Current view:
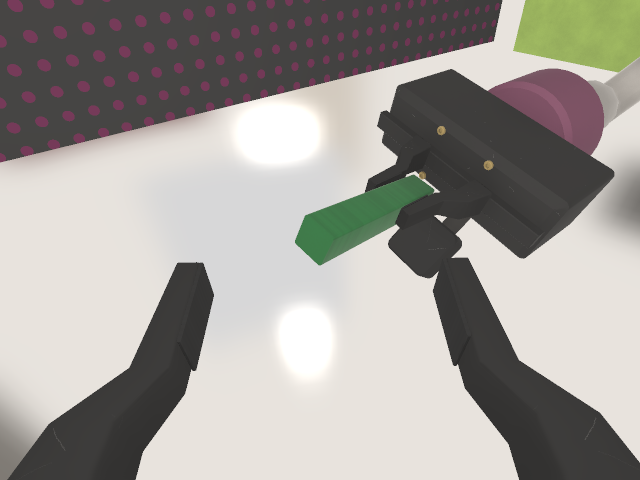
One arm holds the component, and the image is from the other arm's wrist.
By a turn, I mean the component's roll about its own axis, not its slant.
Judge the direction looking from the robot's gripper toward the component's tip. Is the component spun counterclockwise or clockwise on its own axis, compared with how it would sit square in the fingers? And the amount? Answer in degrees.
0 degrees
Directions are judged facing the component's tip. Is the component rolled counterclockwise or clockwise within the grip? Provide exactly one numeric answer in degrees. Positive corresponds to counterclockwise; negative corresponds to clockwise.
0
